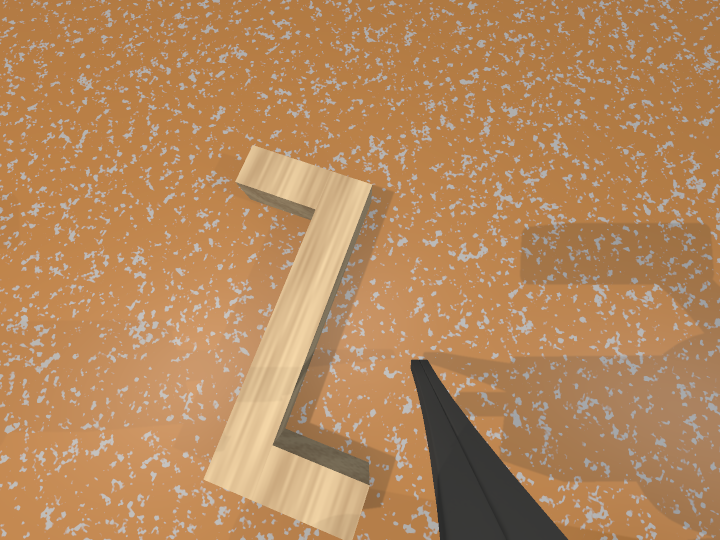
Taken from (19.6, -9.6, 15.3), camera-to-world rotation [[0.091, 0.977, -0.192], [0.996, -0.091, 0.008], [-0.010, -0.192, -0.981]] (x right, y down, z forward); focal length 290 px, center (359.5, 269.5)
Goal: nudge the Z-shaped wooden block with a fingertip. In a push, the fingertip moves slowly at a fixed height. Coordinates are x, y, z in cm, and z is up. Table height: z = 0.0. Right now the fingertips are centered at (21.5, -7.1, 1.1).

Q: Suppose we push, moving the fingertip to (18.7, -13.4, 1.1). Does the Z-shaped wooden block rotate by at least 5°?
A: No

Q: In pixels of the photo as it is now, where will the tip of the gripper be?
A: (282, 314)

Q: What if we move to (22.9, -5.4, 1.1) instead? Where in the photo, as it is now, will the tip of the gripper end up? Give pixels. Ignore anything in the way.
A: (459, 390)

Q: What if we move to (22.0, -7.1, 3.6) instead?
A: (432, 383)

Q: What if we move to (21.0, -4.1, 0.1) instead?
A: (473, 342)
